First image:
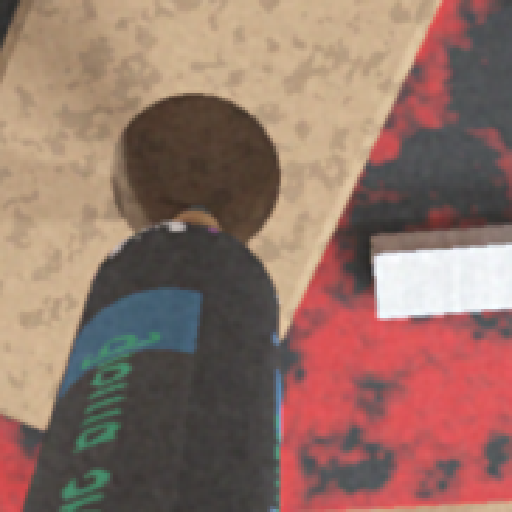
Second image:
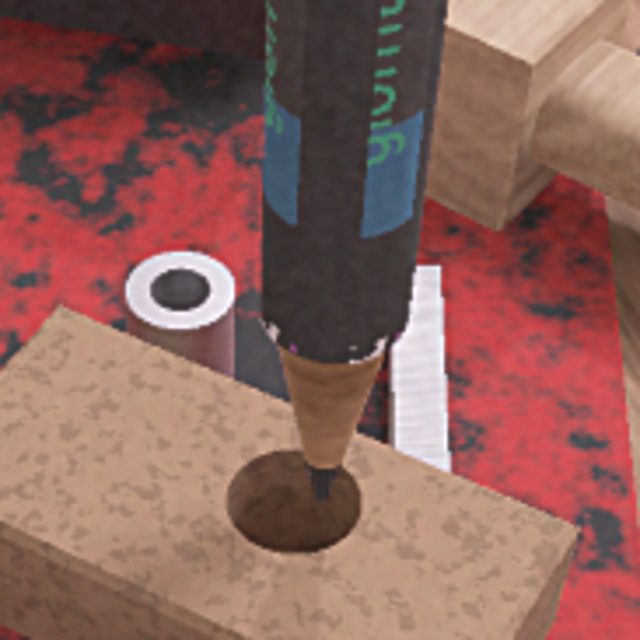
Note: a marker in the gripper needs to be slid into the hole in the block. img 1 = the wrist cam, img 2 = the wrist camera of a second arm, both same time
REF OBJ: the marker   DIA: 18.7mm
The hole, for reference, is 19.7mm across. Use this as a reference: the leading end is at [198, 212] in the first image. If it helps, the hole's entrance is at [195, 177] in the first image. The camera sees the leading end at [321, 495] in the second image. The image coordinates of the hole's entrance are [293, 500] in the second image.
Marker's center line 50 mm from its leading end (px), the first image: [174, 372]
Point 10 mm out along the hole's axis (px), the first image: [191, 201]
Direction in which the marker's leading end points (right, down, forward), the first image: [0.00, -0.35, 0.94]
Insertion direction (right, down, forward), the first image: [0.00, -0.35, 0.94]
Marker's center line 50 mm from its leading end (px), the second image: [341, 214]
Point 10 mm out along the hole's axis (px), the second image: [296, 453]
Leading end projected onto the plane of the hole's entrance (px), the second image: [320, 501]
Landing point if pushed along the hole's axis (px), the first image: [198, 209]

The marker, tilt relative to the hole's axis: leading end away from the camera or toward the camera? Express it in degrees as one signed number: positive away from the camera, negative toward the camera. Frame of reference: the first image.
0

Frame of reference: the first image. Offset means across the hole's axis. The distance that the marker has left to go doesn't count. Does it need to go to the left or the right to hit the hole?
left
